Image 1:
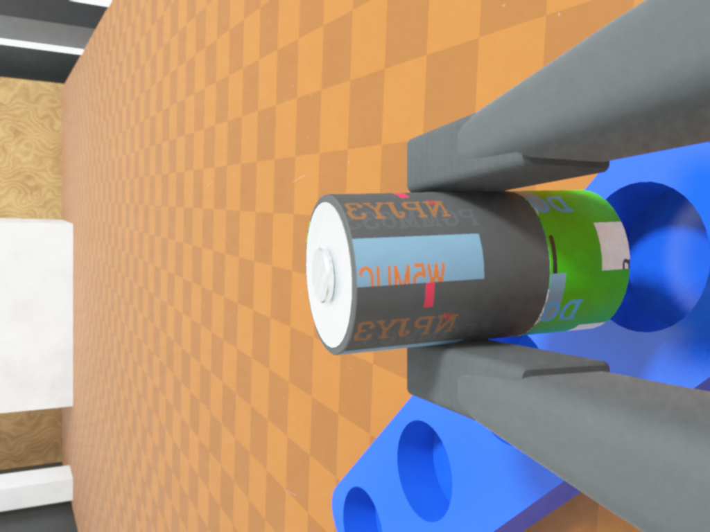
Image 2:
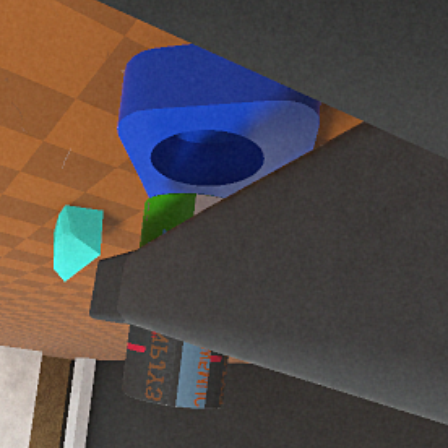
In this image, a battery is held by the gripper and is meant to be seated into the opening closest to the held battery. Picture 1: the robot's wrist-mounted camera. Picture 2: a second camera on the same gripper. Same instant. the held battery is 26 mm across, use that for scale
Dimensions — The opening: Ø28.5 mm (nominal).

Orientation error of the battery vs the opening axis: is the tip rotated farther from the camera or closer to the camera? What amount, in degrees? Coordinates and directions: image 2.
closer, 8 degrees
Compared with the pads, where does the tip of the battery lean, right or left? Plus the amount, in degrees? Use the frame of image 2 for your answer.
left, 3 degrees
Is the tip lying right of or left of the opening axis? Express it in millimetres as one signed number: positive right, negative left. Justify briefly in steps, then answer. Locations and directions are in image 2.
Tip at (194, 207), opening at (205, 161)
Gap along the axis ≈ 11.0 mm
Pushed straight in, it lands at (198, 168)
Its miss has a component of 7.1 px left
Scale that way ≈ 3.89 px/mm
Offset = 7.1 / 3.89 = 1.8 mm
Answer: -1.8
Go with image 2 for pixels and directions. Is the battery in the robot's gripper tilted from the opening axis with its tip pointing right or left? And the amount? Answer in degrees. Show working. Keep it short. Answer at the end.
Tip at (194, 207)
50 mm back along its center line: (171, 398)
If it were straight, that would be at (176, 401)
The difference has a component of 6.1 px left
At about 4.05 px/mm, that's 6.1 / 4.05 = 1.5 mm
Its back end leans asin(1.5 / 50) = 2° that way, so its tip points right
Answer: right, 2 degrees
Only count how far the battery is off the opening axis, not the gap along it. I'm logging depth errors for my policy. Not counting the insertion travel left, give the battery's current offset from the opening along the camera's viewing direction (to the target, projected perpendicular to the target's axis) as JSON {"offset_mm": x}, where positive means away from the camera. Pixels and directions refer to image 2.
{"offset_mm": 3.7}
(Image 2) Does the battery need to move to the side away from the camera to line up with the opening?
No
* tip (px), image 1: (581, 259)
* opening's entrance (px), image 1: (639, 257)
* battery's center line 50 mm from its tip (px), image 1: (326, 274)
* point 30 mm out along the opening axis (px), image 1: (518, 257)
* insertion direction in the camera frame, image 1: [0.88, -0.01, 0.47]
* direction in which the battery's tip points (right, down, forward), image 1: [0.94, -0.05, 0.34]
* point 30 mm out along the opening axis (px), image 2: (195, 274)
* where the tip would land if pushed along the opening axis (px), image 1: (622, 259)
